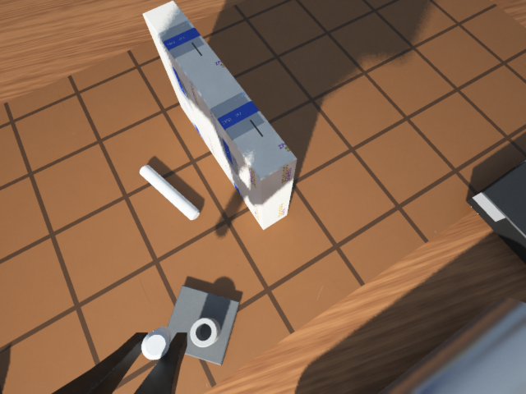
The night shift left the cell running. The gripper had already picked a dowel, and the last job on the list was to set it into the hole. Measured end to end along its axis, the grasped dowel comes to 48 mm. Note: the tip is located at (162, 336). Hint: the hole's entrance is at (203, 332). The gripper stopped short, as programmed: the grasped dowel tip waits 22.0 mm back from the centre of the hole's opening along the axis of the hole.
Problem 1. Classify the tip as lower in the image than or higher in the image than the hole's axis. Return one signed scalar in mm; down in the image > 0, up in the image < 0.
0

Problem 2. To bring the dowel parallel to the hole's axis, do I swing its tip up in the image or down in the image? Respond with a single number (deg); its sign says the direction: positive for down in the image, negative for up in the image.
0
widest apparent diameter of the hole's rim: 18 px
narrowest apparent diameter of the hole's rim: 16 px
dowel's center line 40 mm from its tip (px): (157, 343)
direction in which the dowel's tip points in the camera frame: [-0.26, 0.37, 0.89]
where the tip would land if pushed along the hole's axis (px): (176, 333)
